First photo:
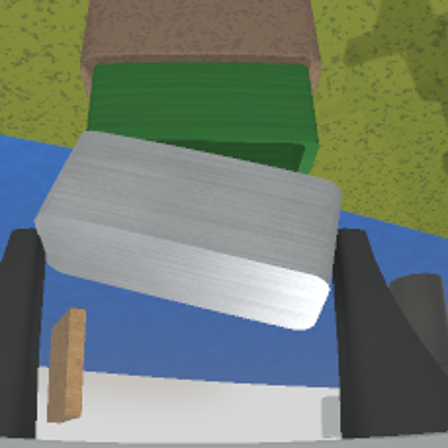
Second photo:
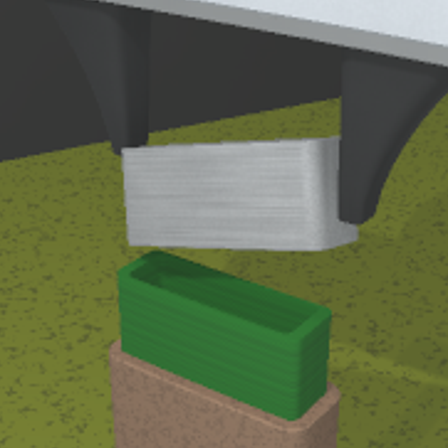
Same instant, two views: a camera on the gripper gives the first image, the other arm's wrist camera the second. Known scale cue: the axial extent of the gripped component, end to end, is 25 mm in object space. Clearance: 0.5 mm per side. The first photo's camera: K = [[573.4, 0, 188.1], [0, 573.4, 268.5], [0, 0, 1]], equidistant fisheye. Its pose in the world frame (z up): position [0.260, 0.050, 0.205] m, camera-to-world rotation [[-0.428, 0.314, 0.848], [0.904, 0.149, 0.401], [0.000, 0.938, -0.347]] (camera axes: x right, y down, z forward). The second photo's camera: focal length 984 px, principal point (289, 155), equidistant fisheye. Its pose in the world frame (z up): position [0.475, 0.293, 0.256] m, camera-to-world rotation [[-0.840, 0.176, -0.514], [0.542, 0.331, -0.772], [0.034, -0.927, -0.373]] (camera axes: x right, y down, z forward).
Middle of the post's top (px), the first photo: (202, 158)
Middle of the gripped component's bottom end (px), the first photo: (205, 185)
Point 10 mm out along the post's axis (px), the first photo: (202, 194)
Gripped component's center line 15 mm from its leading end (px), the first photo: (189, 235)
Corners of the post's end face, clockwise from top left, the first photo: (83, 140), (321, 141), (308, 177), (93, 177)
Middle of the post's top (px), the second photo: (220, 291)
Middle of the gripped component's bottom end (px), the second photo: (238, 242)
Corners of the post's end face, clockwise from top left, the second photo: (113, 272), (155, 248), (335, 310), (298, 341)
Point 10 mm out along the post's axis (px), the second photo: (220, 256)
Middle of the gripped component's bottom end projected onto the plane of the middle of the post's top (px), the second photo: (238, 281)
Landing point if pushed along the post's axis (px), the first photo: (205, 143)
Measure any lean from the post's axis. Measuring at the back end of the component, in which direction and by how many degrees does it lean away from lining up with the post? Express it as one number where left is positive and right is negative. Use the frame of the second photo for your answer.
+4°
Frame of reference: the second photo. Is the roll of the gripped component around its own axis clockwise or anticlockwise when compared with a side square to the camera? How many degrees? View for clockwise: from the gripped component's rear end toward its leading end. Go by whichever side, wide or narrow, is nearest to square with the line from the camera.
36 degrees clockwise
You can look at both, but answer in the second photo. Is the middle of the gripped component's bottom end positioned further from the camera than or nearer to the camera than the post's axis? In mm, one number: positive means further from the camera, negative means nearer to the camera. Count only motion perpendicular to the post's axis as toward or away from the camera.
+5.4
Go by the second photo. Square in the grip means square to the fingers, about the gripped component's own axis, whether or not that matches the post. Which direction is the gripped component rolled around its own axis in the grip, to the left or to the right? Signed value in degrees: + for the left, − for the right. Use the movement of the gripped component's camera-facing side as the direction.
+2
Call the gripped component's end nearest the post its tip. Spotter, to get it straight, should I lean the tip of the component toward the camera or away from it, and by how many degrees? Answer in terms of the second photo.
Away from the camera, 20°
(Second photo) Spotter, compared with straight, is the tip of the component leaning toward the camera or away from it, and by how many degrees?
Toward the camera, 20°
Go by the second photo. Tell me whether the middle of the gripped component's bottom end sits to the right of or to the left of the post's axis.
Right
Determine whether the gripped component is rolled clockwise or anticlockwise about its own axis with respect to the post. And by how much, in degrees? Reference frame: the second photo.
0 degrees
